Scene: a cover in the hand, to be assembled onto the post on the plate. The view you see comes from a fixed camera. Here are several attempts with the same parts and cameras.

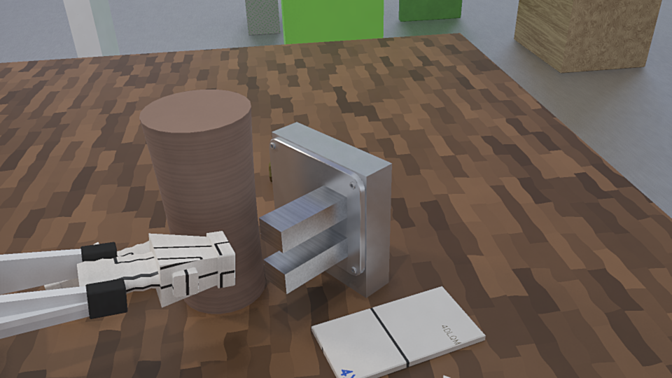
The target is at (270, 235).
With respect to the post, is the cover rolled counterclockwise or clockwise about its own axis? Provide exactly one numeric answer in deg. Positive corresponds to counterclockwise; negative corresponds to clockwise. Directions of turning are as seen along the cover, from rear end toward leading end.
2
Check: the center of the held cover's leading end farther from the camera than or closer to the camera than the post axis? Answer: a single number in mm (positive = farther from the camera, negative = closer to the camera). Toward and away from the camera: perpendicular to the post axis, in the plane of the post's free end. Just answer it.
0.0
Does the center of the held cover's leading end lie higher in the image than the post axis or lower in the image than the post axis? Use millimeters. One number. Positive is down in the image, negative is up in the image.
0.0
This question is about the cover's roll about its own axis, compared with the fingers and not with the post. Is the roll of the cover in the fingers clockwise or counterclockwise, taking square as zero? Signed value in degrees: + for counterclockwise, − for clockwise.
0
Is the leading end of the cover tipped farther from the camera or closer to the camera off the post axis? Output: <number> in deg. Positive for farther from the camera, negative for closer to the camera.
-9

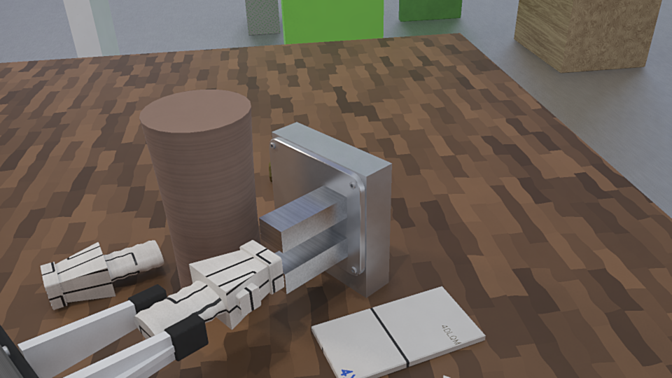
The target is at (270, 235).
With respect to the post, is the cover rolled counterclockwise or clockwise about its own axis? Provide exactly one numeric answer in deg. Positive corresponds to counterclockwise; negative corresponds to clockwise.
1
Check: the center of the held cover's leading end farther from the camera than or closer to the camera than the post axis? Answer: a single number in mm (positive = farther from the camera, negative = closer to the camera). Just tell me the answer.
-2.4
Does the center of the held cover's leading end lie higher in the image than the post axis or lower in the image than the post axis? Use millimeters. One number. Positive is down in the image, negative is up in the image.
12.7
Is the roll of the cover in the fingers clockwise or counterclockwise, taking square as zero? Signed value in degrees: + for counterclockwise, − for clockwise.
-4
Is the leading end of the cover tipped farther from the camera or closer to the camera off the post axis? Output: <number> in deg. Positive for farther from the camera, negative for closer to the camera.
1

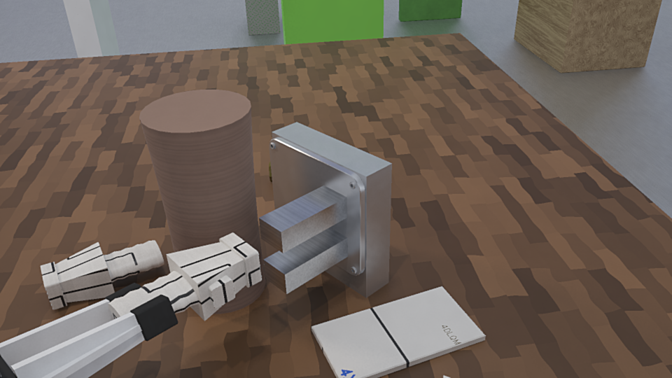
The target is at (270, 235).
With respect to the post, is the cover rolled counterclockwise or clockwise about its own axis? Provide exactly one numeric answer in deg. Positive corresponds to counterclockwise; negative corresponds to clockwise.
1
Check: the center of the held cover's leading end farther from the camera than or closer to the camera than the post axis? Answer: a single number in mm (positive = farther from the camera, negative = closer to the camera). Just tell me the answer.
3.4
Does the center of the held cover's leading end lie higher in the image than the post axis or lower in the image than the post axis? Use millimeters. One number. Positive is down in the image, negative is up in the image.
4.0
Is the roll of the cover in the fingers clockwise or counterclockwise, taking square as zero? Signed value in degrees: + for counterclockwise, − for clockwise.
-20
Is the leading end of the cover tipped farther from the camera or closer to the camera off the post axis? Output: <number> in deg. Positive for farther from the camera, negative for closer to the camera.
-2

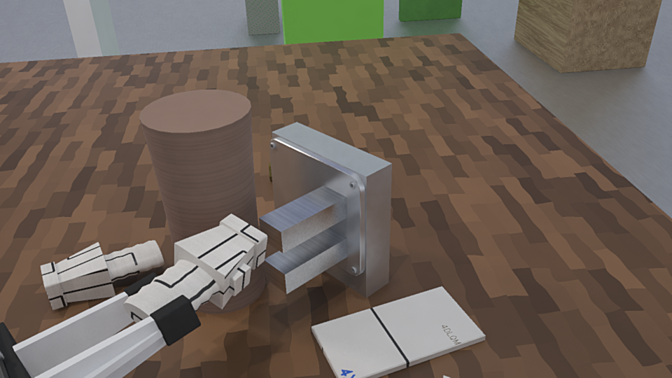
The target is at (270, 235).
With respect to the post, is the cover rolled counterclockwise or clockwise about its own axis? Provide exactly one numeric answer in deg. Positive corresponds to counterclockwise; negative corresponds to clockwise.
-14
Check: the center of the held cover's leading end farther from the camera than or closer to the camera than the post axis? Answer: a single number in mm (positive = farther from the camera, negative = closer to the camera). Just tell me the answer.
-3.5
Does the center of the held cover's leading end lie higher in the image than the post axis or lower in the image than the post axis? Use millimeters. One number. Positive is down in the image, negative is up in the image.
-4.8
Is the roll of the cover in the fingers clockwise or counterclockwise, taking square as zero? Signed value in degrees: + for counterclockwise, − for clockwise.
-29
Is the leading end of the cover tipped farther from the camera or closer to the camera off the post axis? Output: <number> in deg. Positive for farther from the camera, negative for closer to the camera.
11

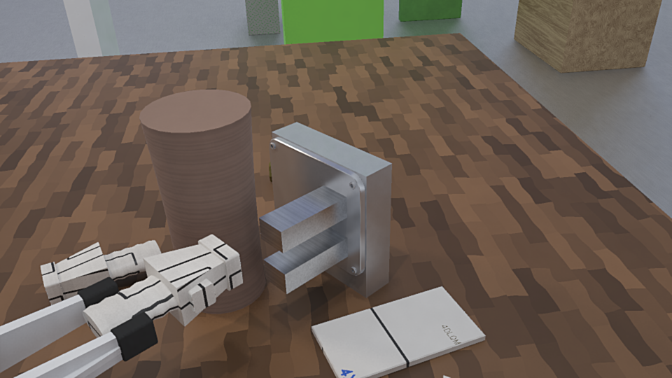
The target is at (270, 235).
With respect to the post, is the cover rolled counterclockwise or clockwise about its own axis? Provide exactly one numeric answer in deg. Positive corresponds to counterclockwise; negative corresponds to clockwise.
0
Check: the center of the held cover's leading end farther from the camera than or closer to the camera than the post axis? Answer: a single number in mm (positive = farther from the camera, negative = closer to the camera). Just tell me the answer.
0.0
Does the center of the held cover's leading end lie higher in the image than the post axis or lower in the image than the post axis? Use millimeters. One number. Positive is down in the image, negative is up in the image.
0.0
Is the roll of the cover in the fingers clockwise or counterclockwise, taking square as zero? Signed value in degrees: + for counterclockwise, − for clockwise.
0
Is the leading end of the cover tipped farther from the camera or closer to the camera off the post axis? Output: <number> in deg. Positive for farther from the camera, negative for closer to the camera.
0

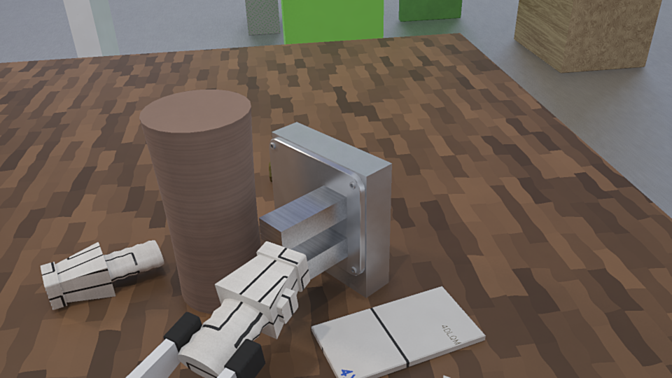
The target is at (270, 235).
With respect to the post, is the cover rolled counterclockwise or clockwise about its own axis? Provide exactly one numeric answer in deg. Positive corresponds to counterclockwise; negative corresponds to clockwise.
-2
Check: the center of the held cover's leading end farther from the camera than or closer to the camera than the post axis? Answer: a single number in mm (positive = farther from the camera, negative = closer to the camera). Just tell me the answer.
-16.1
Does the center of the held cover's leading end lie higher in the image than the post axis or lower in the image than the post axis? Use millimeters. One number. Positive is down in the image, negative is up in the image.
16.6
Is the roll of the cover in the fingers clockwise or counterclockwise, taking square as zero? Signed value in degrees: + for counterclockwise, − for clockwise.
1
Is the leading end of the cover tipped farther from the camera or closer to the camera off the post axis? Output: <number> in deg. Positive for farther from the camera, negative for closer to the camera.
7

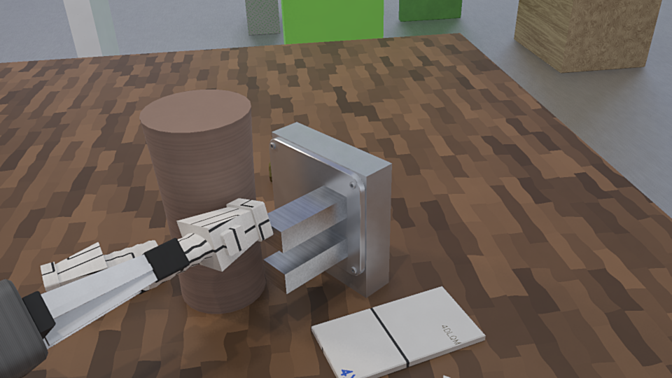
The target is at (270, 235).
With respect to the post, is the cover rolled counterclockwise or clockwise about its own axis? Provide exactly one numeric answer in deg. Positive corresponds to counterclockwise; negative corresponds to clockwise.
17
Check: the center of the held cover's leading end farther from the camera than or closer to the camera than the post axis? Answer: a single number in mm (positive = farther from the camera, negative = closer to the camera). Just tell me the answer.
1.1
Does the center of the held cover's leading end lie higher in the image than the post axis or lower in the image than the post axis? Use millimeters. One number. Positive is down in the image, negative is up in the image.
-13.3
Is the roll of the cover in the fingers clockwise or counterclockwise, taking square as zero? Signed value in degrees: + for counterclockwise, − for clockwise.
-25
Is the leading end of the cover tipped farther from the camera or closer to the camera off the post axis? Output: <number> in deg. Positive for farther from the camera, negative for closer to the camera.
2

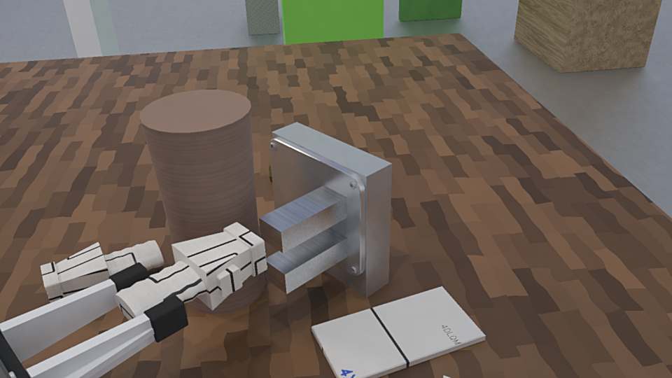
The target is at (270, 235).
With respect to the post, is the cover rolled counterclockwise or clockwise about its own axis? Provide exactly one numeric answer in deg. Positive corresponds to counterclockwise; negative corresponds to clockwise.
0
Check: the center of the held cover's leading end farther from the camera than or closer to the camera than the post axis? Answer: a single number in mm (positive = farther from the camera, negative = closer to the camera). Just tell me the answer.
0.0
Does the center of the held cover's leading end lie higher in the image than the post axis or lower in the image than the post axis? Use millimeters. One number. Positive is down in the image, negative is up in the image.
0.0
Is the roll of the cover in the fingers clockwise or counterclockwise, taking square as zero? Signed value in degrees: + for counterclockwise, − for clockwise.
0
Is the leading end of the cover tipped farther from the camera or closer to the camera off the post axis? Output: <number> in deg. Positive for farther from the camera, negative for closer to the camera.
0
